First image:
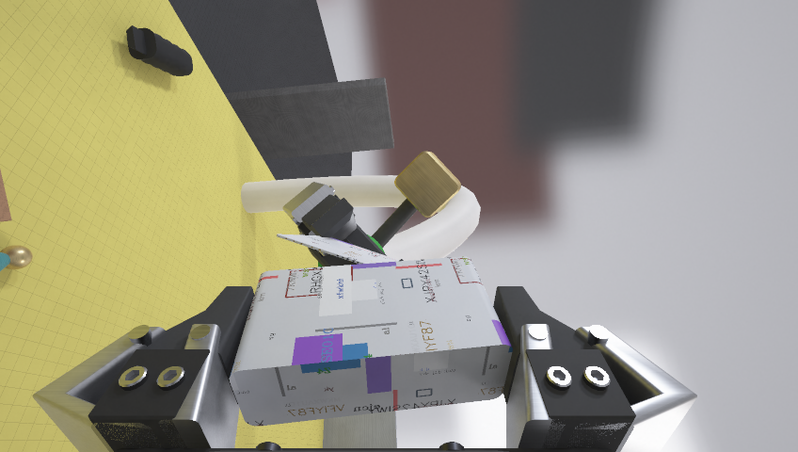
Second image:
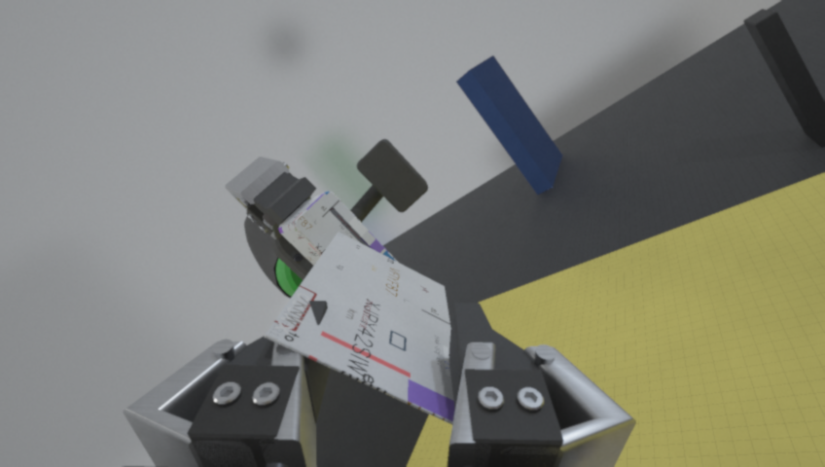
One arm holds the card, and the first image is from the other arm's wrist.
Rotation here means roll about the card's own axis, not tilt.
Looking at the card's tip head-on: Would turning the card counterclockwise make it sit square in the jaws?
no

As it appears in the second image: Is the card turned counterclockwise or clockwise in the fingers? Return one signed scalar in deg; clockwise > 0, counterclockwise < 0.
28

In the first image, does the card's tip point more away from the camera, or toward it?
toward

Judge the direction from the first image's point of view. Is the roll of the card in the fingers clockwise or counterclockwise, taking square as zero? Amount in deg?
counterclockwise, 28°

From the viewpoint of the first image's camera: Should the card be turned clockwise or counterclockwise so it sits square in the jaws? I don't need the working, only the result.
clockwise
